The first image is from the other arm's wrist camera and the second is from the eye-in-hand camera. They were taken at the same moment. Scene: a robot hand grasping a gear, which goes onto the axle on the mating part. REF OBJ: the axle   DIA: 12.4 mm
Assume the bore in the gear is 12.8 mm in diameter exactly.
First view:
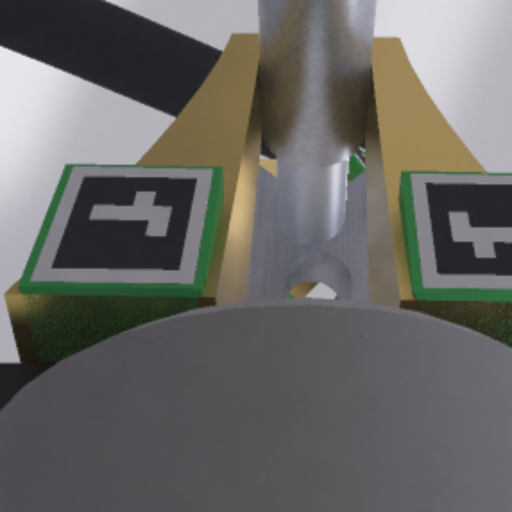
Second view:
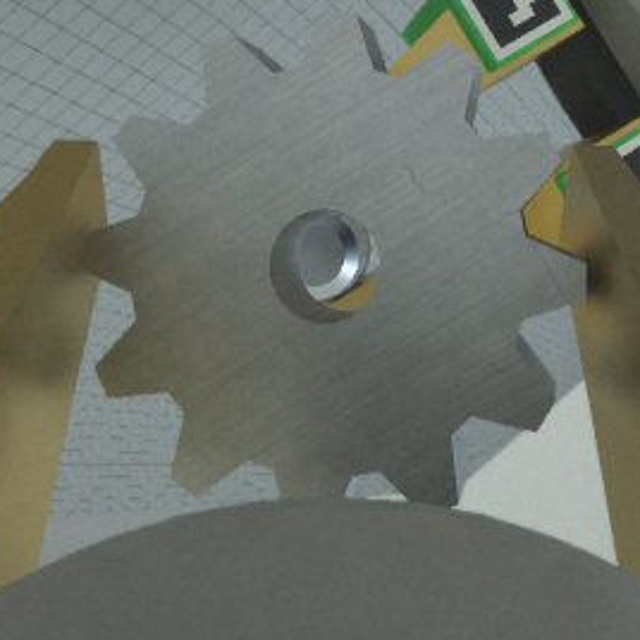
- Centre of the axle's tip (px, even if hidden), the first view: [310, 221]
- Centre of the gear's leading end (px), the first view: [319, 284]
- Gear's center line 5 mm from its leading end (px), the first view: [317, 294]
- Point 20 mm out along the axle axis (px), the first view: [308, 282]
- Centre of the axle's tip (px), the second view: [314, 255]
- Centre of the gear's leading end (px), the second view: [347, 259]
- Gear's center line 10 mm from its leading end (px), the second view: [331, 263]
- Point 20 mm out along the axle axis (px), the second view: [311, 262]
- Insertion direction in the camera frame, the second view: [-0.05, 0.15, 0.99]
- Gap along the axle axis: 0.0143 m
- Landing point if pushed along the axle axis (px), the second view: [346, 254]
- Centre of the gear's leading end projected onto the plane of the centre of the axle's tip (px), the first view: [321, 239]

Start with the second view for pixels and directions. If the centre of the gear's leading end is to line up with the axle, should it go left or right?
Left

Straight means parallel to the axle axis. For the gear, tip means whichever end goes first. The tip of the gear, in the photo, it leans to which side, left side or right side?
right

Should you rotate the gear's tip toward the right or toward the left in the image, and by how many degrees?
Toward the left, 11°

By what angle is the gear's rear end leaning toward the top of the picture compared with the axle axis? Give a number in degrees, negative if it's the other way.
0
